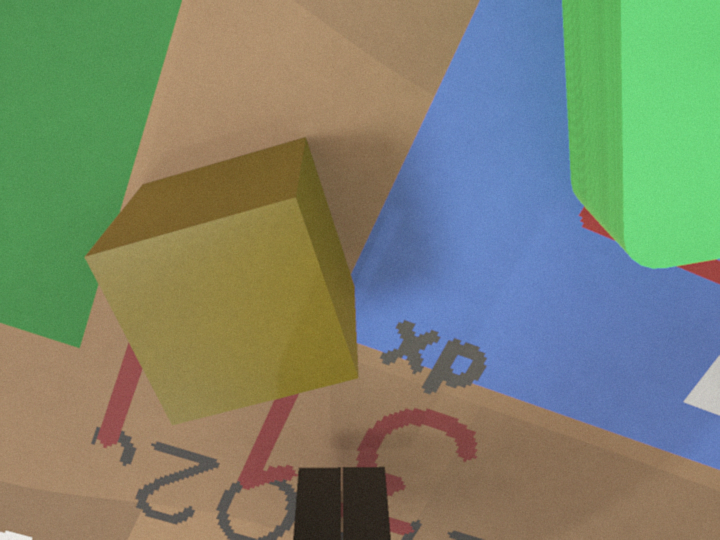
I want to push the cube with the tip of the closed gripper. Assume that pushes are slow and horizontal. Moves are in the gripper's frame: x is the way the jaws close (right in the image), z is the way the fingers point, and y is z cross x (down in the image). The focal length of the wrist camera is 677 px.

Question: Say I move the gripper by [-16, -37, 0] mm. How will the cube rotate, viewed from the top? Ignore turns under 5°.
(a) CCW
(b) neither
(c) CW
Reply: c
